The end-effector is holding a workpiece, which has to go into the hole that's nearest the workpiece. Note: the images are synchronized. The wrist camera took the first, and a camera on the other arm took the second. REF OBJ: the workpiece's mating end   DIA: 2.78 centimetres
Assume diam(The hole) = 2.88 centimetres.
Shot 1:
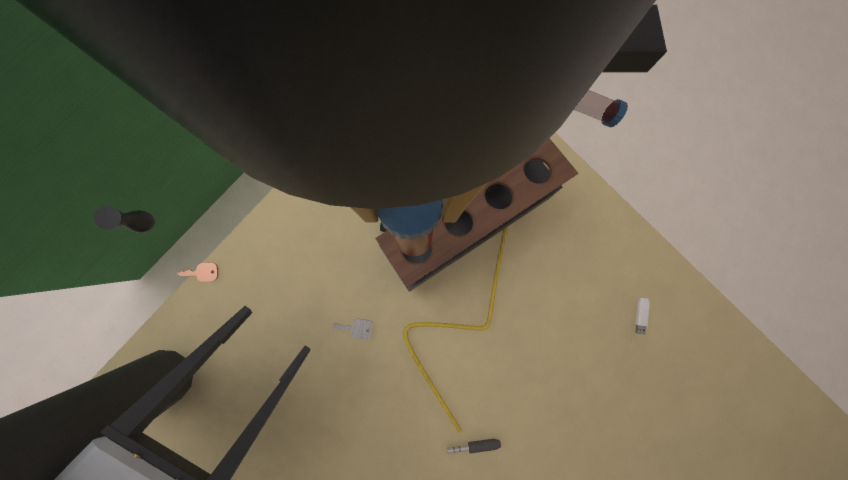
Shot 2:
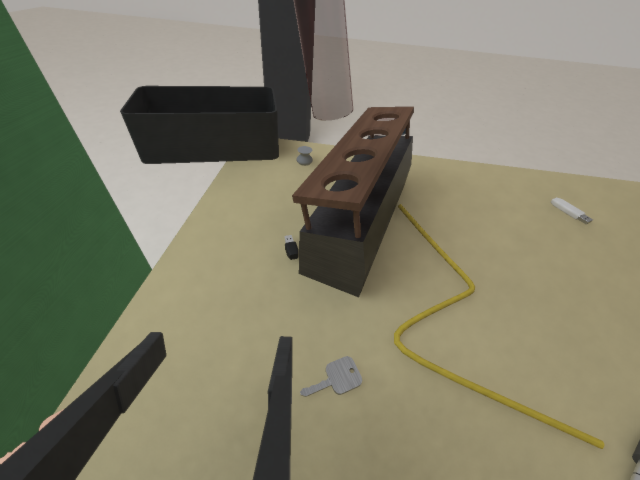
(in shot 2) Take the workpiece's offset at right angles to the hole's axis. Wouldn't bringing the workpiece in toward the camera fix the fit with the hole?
No
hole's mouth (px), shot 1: [417, 248]
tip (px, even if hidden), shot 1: [414, 238]
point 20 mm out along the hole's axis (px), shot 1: [416, 244]
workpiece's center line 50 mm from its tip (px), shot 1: [411, 220]
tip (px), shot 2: [333, 113]
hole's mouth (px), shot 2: [340, 180]
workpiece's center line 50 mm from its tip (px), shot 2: [322, 24]
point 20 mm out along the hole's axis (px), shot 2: [338, 157]
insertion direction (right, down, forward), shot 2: [0.15, 0.75, 0.64]
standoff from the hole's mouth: 53.6 mm
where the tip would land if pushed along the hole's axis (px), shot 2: [341, 182]
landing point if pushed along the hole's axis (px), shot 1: [415, 251]
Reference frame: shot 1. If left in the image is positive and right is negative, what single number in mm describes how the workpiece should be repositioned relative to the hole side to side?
-1.8 mm
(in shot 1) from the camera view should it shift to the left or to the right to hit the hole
to the right
